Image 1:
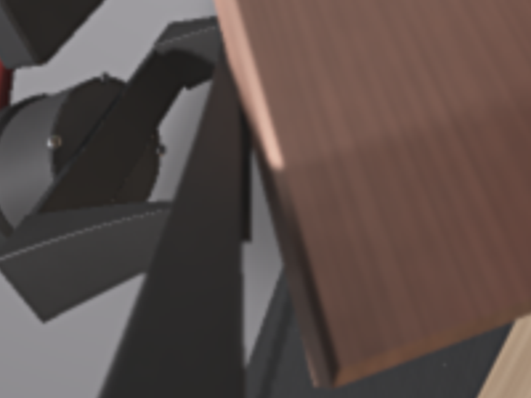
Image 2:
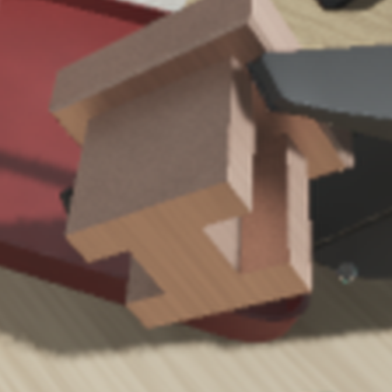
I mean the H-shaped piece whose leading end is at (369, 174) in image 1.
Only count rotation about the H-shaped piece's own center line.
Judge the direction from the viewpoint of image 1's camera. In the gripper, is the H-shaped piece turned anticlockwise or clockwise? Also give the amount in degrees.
anticlockwise, 15°
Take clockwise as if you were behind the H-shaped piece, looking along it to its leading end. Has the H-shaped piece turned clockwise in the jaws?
no
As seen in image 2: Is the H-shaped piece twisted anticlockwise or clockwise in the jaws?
clockwise
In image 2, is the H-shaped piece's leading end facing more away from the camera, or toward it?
toward
